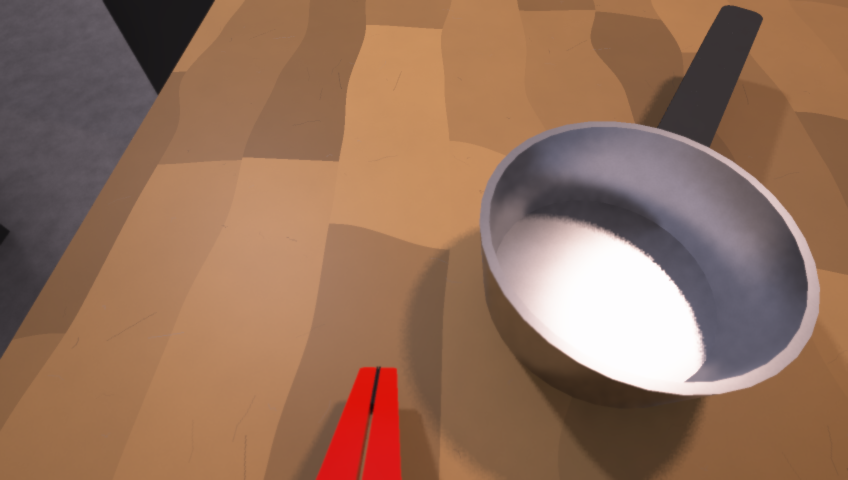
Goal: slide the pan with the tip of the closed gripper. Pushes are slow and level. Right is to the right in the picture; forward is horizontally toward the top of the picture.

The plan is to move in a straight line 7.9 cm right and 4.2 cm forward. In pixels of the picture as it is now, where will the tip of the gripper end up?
[575, 272]

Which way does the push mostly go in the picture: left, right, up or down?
right

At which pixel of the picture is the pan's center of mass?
[623, 248]

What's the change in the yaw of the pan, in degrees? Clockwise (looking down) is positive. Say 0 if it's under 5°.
0

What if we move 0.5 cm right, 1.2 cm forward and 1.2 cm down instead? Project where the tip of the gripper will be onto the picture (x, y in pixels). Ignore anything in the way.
[394, 350]
